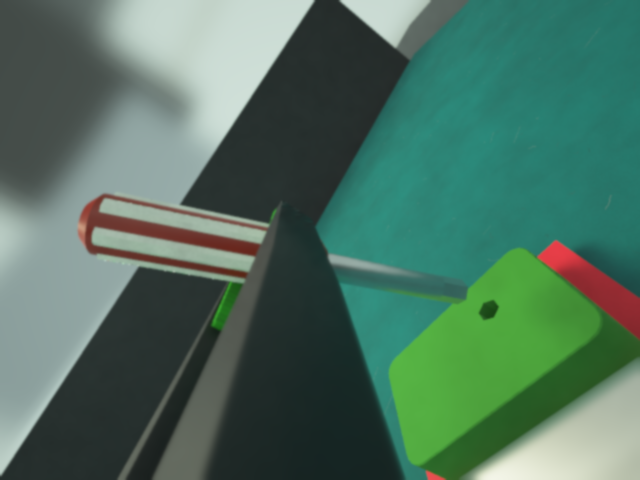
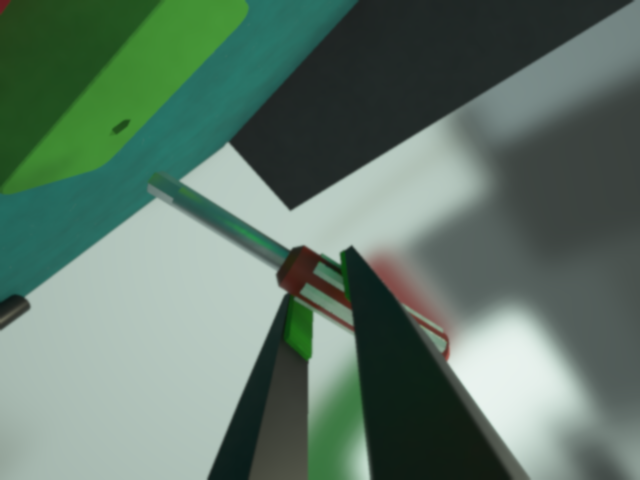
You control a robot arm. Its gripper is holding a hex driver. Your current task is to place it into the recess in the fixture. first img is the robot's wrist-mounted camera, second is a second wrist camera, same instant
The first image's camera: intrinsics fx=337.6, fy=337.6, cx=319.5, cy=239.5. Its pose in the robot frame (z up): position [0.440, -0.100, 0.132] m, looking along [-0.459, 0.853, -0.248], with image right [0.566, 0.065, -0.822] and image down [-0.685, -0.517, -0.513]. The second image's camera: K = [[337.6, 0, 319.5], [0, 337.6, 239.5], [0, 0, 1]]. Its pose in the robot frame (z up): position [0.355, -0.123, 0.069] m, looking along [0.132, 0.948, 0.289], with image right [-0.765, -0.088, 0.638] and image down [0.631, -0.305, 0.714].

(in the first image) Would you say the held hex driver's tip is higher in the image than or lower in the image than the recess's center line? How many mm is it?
0.1 mm lower
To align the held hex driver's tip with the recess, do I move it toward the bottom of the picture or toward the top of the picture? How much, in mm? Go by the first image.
0.1 mm up
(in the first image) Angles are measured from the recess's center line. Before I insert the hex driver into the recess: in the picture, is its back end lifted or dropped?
Dropped
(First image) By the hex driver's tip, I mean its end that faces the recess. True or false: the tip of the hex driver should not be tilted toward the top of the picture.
True
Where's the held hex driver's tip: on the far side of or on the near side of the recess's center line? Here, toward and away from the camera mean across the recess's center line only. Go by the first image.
near side
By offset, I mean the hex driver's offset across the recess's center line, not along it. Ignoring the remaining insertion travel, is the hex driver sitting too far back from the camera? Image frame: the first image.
No.
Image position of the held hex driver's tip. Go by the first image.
(461, 292)
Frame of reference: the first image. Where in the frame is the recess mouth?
(488, 309)
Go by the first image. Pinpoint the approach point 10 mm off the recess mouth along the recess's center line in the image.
(470, 297)
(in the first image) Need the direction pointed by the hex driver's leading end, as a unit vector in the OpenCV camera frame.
[0.95, 0.20, 0.23]
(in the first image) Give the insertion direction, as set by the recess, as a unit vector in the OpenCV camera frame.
[0.82, 0.51, 0.25]
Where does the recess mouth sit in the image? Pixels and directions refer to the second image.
(120, 127)
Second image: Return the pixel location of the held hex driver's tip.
(154, 180)
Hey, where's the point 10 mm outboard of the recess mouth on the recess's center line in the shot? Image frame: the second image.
(143, 150)
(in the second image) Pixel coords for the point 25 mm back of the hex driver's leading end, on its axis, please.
(217, 219)
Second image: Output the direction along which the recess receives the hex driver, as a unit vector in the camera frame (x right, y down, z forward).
[-0.64, -0.71, -0.29]
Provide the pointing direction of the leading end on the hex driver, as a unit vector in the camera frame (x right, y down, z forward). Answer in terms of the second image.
[-0.84, -0.53, -0.08]
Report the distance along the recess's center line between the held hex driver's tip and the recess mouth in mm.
20.2 mm
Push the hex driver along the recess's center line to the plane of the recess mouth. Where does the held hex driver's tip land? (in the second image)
(105, 132)
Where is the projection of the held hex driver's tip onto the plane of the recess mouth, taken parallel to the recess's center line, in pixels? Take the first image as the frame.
(500, 318)
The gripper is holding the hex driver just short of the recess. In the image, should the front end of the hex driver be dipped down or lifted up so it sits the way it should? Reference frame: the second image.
up
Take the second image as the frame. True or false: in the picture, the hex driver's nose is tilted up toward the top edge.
False
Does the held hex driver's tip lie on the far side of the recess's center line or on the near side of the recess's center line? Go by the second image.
near side
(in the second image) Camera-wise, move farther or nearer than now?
Farther
